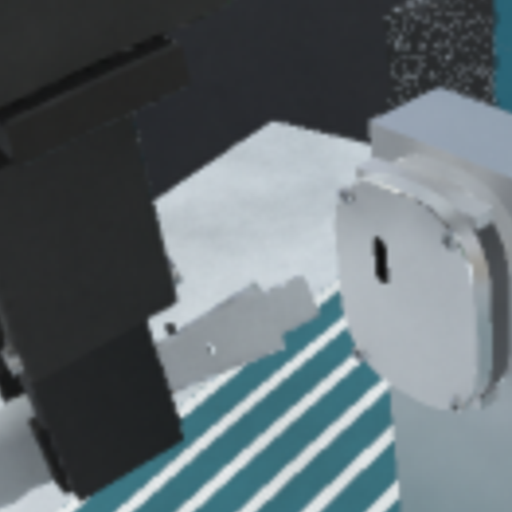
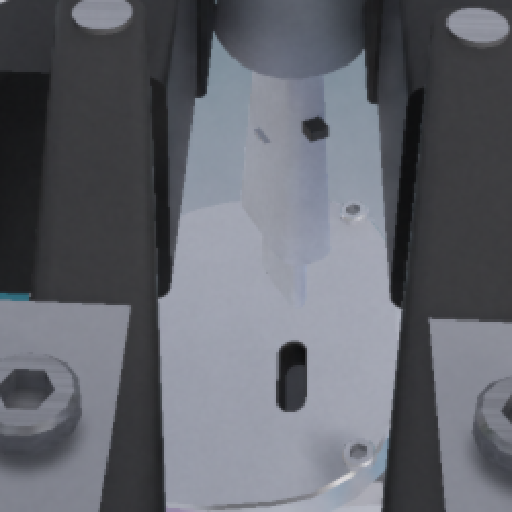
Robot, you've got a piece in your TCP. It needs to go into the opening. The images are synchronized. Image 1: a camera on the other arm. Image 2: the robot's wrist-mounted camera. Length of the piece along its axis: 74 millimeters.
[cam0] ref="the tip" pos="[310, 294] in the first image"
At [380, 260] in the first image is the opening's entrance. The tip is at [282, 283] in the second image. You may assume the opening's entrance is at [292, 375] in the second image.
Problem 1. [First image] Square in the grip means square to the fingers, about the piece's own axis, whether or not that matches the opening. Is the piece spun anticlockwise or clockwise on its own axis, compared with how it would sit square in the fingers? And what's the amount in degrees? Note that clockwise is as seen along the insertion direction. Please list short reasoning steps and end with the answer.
Across its tip, its midline runs from [302, 274] to [318, 314]
Square in the fingers, that would run from [307, 276] to [313, 312]
So it's rolled about 29° anticlockwise
So: 29° anticlockwise

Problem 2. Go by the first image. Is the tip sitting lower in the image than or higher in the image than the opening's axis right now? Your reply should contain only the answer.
Higher

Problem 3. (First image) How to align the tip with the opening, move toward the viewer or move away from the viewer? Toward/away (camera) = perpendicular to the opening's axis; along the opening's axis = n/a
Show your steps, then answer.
The first image: tip at [310, 294], opening at [380, 260]
The second image: tip at [282, 283], opening at [292, 375]
Let g be the gap along the axis, d the offset away from the first image's camera, and s the offset downward in the first image
s ≈ -1.5 mm
In the first image it looks 15.2 mm out along the axis: 0.82 g + 0.57 d = 15.2
In the second image it looks 1.9 mm across the axis (right is positive): 0.89 d - 0.45 s = 1.9
Solving: g = 17.6 mm, d = 1.4 mm
So: Toward

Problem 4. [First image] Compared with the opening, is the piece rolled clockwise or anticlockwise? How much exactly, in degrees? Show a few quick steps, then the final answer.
Across its tip, its midline runs from [302, 274] to [318, 314]
Matched to the opening, that would run from [307, 276] to [313, 312]
So it's rolled about 29° anticlockwise
So: 29° anticlockwise

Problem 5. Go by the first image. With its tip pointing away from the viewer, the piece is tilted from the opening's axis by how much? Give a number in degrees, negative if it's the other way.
-10

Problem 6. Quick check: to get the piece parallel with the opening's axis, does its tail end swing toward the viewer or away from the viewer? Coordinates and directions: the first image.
Toward

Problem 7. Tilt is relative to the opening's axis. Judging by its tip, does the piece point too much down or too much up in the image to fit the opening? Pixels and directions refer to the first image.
down

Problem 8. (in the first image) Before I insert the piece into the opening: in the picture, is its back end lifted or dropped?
Lifted
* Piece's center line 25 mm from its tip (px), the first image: [200, 350]
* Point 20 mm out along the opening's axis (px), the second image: [263, 269]
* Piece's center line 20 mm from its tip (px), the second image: [286, 156]
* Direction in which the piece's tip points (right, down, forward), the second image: [0.01, 0.83, 0.56]
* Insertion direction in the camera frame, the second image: [0.20, 0.78, 0.59]
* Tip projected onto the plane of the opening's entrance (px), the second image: [307, 376]
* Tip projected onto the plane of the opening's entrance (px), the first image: [374, 256]
